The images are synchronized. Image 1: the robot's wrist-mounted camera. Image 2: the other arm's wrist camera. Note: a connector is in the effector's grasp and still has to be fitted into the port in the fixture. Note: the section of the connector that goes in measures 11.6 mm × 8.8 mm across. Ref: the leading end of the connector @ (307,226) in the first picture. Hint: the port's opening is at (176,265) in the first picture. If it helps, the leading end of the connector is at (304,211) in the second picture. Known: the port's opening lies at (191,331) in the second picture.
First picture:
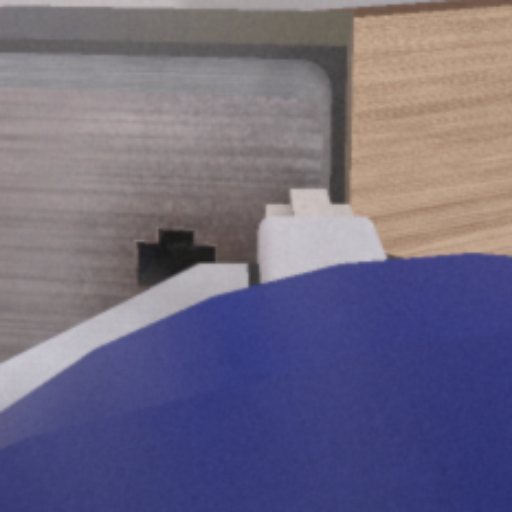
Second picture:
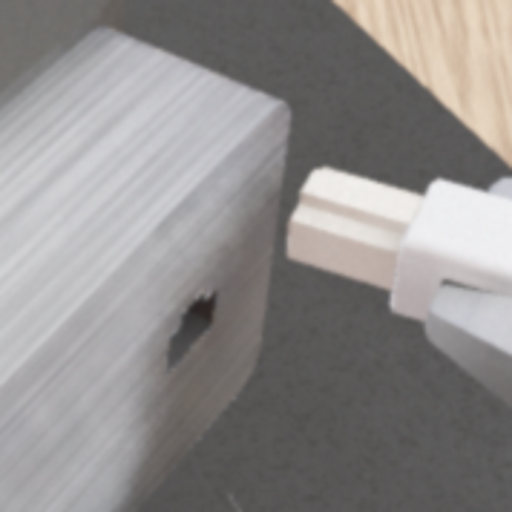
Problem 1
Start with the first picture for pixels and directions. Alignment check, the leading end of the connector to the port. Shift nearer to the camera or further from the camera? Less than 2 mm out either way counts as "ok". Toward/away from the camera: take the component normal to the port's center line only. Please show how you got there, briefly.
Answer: The first picture: tip at (307,226), port at (176,265)
The second picture: tip at (304,211), port at (191,331)
Let g be the gap along the axis, d the offset away from the first picture's camera, and s the offset to the right in the first picture
s ≈ 15.8 mm
In the first picture it looks -13.1 mm out along the axis: 0.43 g + 0.89 d - 0.11 s = -13.1
In the second picture it looks 6.3 mm out along the axis: 0.94 g + 0.17 d + 0.29 s = 6.3
Solving: g = 4.5 mm, d = -15.0 mm
Answer: further

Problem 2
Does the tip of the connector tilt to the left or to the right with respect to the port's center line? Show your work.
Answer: Tip at (307,226)
10 mm back along its center line: (312,251)
If it were straight, that would be at (301,253)
The difference has a component of 9.3 px to the right
At about 7.73 px/mm, that's 9.3 / 7.73 = 1.2 mm
Its back end leans asin(1.2 / 10) = 7° that way, so its tip points to the left
Answer: left

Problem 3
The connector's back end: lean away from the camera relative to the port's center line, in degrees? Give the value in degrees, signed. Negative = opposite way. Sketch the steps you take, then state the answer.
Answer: Tip at (307,226)
10 mm back along its center line: (312,251)
If it were straight, that would be at (301,253)
The difference has a component of 5.7 px nearer to the camera
At about 7.21 px/mm, that's 5.7 / 7.21 = 0.8 mm
Its back end leans asin(0.8 / 10) = 5° that way, so its tip points further from the camera
Answer: -5
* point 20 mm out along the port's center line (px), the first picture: (144,326)
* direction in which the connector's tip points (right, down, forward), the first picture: [0.00, -0.15, 0.99]
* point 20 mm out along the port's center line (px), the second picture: (324,397)
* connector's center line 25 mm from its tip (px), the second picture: (486,267)
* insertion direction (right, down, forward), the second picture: [-0.82, -0.43, 0.38]
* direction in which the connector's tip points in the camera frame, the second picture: [-0.89, -0.32, 0.33]
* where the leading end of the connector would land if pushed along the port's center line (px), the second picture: (274,198)
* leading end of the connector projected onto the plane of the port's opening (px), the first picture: (309,215)

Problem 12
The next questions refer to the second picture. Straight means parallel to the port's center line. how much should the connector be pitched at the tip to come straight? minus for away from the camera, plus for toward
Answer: -4°

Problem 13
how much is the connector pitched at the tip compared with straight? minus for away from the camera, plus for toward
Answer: +4°
